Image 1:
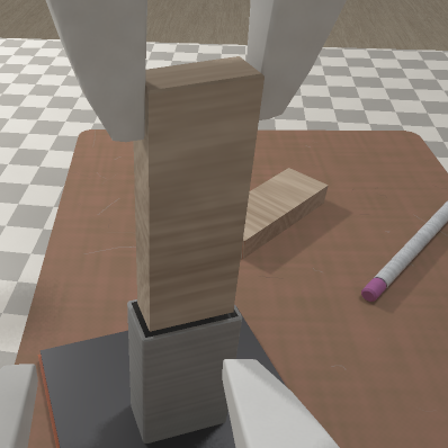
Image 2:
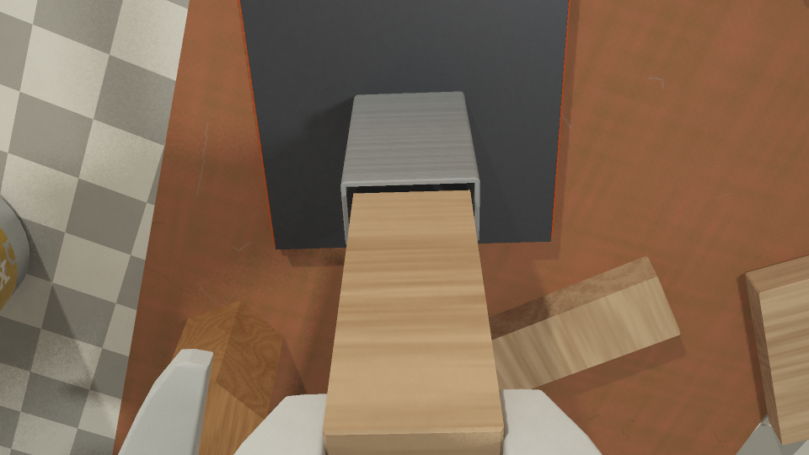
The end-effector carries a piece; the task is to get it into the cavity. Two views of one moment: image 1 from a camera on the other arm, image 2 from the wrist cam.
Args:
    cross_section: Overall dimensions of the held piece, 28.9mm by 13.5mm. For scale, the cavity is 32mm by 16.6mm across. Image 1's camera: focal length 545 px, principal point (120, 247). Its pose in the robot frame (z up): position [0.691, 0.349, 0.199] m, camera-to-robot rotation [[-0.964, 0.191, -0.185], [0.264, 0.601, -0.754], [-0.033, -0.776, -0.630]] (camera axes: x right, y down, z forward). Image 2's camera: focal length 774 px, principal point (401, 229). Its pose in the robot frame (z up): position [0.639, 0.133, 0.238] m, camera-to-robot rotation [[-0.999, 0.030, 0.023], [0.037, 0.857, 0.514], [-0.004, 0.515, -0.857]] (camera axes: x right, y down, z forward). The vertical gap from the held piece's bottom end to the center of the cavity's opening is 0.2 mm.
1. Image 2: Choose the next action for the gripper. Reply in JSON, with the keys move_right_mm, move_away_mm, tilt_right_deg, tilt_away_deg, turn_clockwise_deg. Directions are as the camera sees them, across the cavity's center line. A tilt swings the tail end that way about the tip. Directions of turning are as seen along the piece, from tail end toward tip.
{"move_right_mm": -0.3, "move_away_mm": 0.0, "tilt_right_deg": 0, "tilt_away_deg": 0, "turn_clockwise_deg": 0}
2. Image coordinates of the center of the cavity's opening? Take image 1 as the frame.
(183, 309)
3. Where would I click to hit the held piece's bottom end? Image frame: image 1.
(184, 308)
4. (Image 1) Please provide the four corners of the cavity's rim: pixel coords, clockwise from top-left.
(131, 302), (218, 283), (238, 316), (145, 338)
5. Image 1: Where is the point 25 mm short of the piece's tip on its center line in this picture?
(187, 250)
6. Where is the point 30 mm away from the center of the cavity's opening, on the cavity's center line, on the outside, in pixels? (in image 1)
(187, 238)
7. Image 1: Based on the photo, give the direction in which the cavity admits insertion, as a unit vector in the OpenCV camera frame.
[0.03, 0.78, 0.63]
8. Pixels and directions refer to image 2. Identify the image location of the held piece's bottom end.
(412, 214)
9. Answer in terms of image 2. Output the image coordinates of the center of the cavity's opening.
(411, 213)
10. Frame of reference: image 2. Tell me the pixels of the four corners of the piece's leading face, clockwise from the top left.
(355, 194), (467, 191), (467, 233), (359, 236)
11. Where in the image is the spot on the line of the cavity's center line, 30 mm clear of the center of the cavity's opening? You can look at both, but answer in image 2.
(412, 281)
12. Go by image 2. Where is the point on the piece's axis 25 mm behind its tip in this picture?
(412, 269)
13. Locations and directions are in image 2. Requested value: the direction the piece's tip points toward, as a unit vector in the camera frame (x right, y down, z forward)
[0.01, -0.51, 0.86]
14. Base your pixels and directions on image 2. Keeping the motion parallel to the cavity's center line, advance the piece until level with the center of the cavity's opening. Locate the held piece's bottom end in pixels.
(412, 213)
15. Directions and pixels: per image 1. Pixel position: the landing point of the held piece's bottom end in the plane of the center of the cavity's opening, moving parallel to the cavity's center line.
(184, 309)
